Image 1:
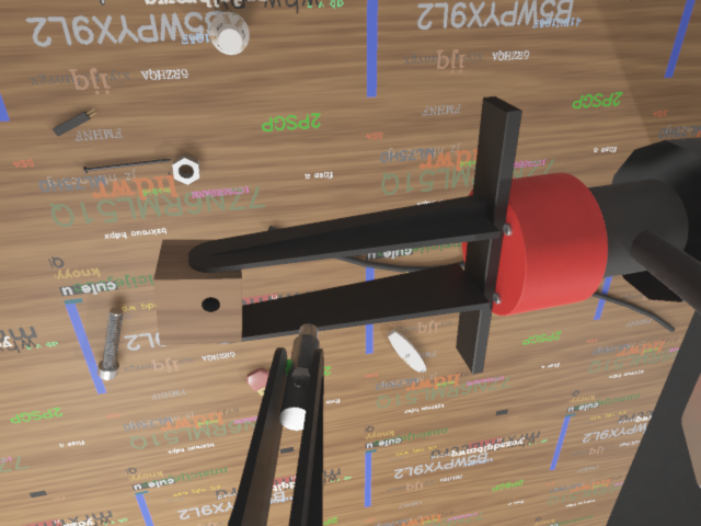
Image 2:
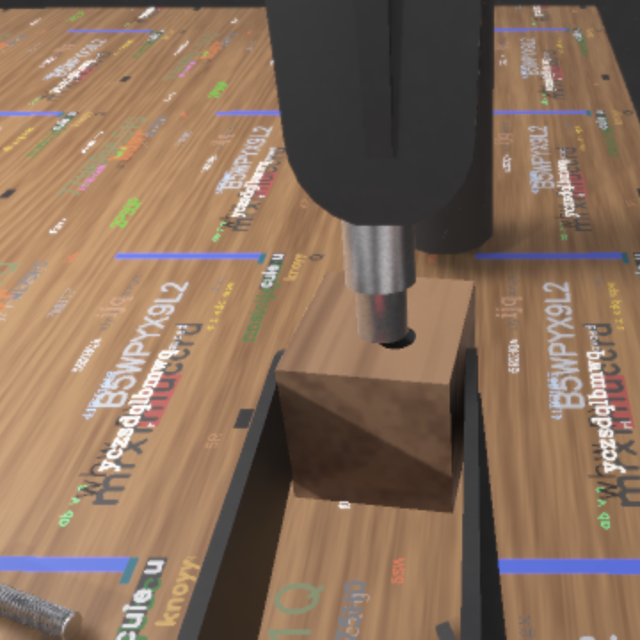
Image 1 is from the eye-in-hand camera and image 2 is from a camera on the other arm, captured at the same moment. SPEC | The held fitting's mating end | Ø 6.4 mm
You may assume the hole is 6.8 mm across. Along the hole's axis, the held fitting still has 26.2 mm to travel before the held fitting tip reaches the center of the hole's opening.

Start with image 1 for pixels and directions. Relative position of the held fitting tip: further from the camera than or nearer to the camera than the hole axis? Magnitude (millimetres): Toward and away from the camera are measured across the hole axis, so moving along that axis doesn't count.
4 mm nearer
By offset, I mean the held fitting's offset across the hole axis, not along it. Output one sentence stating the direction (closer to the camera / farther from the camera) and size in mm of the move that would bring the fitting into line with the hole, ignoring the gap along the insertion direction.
Move it 4 mm farther from the camera.
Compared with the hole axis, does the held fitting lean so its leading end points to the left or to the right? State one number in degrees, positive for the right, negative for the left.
13
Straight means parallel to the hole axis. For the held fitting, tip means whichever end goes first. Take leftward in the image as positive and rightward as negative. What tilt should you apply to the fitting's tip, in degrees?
13°
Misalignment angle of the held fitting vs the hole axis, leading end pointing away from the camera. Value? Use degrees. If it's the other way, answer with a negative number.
-1
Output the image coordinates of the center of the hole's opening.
(210, 304)
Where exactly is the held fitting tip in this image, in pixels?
(308, 330)
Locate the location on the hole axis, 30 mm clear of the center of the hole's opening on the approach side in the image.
(207, 358)
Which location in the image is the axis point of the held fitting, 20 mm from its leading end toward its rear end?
(302, 373)
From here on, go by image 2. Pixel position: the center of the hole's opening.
(396, 337)
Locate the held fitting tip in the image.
(383, 333)
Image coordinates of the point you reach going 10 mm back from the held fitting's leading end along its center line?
(379, 258)
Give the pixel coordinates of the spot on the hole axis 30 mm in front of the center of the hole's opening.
(386, 185)
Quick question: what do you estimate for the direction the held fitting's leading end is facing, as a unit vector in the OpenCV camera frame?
[0.01, 0.96, 0.28]
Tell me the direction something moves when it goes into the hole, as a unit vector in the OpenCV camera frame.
[0.01, 0.87, 0.49]
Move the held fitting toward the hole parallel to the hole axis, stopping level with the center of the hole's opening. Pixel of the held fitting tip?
(394, 482)
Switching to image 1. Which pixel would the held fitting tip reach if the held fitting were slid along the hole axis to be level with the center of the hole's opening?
(300, 287)
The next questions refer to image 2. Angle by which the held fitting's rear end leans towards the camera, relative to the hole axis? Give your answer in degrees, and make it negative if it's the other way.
-13
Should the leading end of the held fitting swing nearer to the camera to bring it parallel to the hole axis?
No
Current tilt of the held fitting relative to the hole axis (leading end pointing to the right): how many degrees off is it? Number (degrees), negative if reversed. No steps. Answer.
-1
